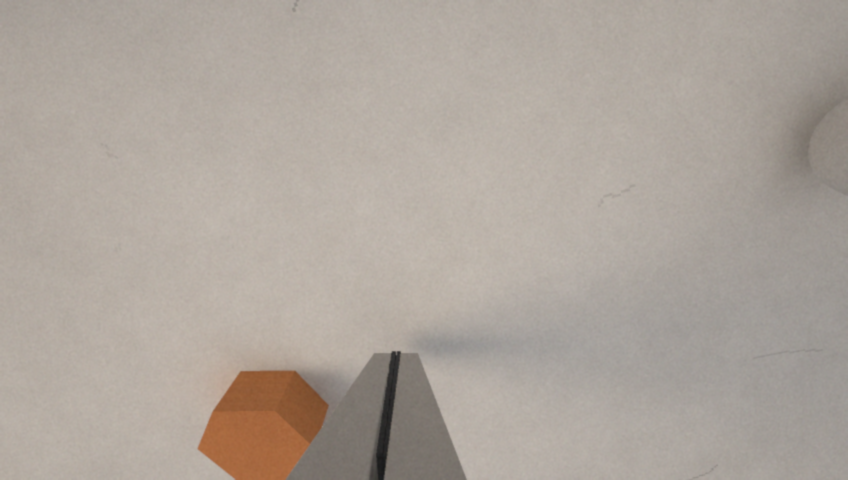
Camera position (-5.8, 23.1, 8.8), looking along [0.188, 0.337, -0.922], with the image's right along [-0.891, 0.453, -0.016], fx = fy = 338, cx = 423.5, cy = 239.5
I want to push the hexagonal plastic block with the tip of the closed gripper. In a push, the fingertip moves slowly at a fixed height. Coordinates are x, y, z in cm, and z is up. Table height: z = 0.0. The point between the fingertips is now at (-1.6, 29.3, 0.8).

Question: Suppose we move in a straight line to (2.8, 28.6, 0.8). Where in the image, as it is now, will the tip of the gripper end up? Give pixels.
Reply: (267, 395)

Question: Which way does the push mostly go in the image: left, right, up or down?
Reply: left

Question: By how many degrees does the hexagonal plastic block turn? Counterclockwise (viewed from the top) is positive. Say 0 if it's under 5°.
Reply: 33
